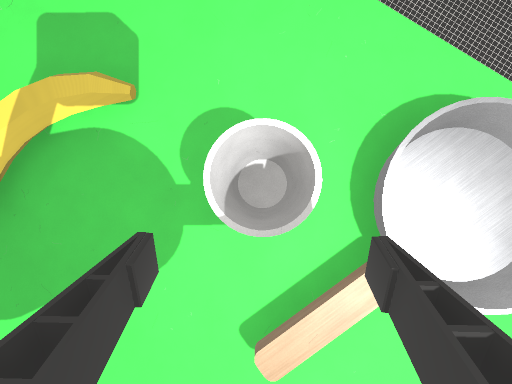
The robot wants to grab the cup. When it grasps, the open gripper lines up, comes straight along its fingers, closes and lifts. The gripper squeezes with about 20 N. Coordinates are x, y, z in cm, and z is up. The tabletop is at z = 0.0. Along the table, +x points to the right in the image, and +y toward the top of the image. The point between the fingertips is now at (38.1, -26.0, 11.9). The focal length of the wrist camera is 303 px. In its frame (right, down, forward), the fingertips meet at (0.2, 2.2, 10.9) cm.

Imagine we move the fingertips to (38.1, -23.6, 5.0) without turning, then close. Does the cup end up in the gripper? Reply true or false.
true

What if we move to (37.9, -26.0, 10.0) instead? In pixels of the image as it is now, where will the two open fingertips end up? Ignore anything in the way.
(168, 244) and (348, 247)

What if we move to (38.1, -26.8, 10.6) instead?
(167, 265) and (356, 269)

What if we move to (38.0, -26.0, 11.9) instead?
(153, 252) and (364, 256)

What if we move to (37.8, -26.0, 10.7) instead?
(160, 247) and (351, 250)
